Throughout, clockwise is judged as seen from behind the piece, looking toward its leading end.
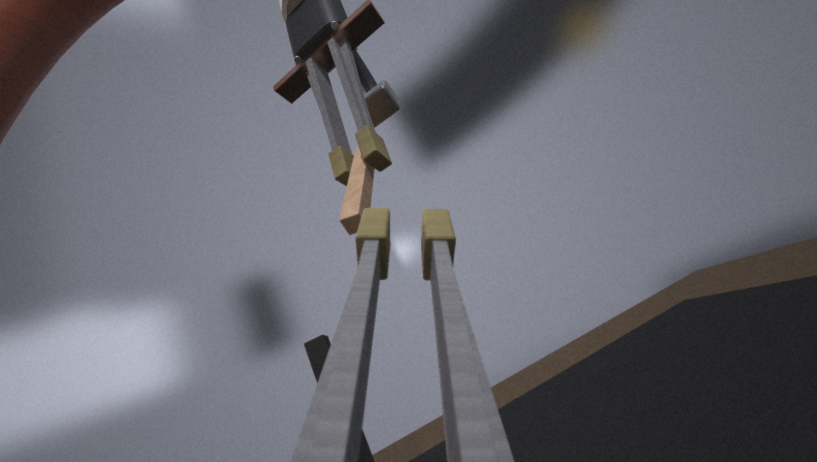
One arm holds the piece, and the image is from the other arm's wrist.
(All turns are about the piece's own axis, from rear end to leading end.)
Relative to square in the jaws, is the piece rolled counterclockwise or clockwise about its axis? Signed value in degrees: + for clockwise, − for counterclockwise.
-14
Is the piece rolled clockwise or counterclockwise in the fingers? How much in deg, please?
Counterclockwise, 14°
